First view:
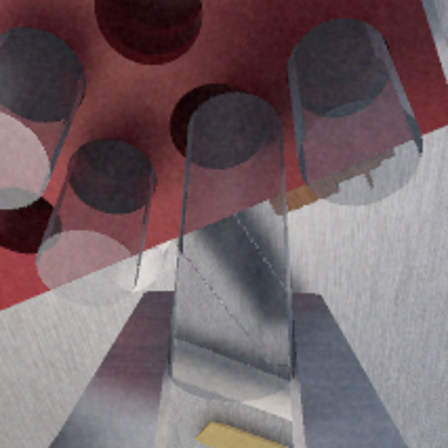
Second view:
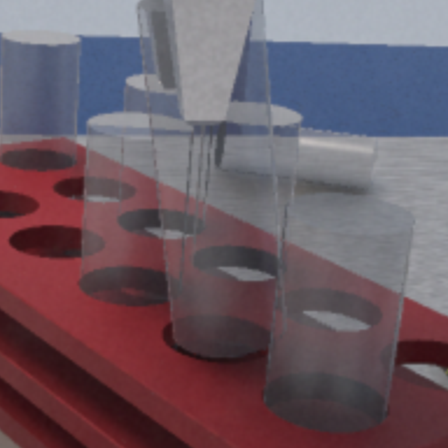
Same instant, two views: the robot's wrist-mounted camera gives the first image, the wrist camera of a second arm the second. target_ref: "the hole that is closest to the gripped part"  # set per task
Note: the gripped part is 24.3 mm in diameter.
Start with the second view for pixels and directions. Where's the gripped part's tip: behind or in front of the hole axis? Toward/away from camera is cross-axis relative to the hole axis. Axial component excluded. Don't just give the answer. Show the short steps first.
The second view: tip at (230,334), hole at (218,337)
The first view: tip at (235,129), hole at (217,128)
Let g be the gap along the axis, d the offset away from the second view's camera, and s the offset to the right in the second view
s ≈ 2.4 mm
In the second view it looks 1.0 mm out along the axis: 0.91 g + 0.42 d = 1.0
In the first view it looks 4.7 mm across the axis (right is positive): -0.98 d + 0.18 s = 4.7
Solving: g = 3.1 mm, d = -4.4 mm
Final answer: in front

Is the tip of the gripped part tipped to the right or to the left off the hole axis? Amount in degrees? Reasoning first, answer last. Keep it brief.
Tip at (230,334)
30 mm back along its center line: (218,203)
If it were straight, that would be at (243,201)
The difference has a component of 24.7 px to the left
At about 4.88 px/mm, that's 24.7 / 4.88 = 5.1 mm
Its tail end leans asin(5.1 / 30) = 10° that way, so its tip points to the right
Final answer: 10° right

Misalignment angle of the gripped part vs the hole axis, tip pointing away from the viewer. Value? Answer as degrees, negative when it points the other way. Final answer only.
+2
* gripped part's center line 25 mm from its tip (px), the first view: (234,198)
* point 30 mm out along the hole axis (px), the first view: (213,193)
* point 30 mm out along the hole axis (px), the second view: (230,208)
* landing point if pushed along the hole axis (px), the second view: (229,347)
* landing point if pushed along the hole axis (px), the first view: (235,124)
